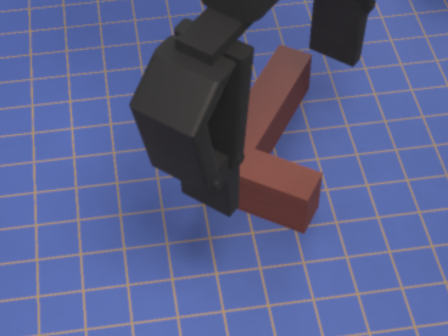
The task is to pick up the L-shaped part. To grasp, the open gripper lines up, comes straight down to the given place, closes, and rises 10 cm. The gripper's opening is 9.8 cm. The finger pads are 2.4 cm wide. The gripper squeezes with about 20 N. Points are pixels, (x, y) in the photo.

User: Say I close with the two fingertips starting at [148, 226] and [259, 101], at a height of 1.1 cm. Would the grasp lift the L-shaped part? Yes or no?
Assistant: No
